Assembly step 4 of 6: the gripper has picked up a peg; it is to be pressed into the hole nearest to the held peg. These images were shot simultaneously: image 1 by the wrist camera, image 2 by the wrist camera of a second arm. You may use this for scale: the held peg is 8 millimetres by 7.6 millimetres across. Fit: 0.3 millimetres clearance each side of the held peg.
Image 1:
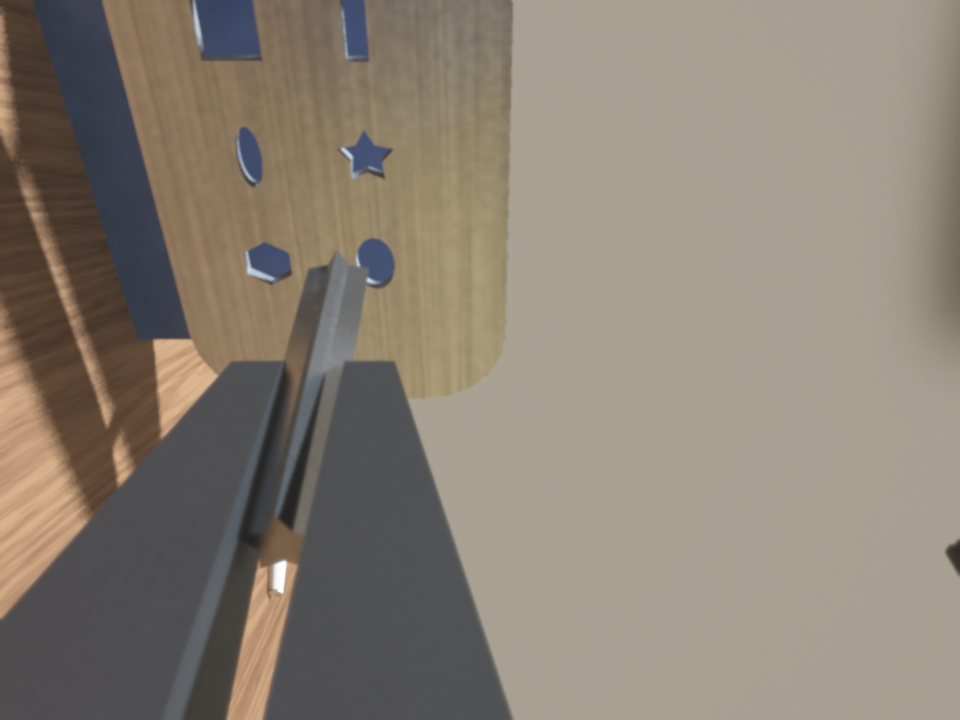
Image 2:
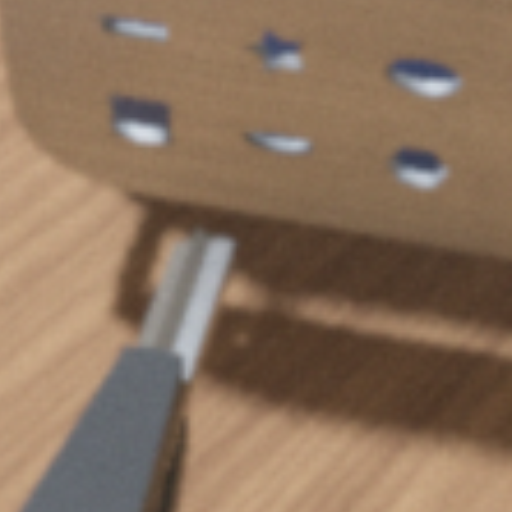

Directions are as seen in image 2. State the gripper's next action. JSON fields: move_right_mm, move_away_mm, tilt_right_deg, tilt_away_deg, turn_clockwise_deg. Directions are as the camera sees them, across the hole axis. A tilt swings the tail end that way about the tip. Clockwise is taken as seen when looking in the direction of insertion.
{"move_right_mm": 0.3, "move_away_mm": 0.0, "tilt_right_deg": 0, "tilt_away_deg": 0, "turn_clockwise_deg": 0}
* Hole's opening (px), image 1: (366, 157)
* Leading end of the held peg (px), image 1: (339, 276)
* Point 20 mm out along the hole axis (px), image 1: (352, 220)
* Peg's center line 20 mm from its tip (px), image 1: (318, 374)
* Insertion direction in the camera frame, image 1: [0.00, -0.63, 0.77]
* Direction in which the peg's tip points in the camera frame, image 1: [0.00, -0.63, 0.77]
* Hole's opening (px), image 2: (277, 52)
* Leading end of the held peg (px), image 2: (207, 249)
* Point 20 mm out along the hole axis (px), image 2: (240, 160)
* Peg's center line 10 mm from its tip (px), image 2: (184, 314)
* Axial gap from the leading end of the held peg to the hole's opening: 34.9 mm
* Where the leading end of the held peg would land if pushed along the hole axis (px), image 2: (275, 52)
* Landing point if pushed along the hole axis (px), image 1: (366, 156)

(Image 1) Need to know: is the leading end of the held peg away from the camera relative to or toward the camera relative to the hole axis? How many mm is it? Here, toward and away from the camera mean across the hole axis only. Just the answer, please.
Toward, 0.3 mm

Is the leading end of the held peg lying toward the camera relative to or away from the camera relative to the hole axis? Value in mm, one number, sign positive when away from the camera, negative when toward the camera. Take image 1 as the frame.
-0.3
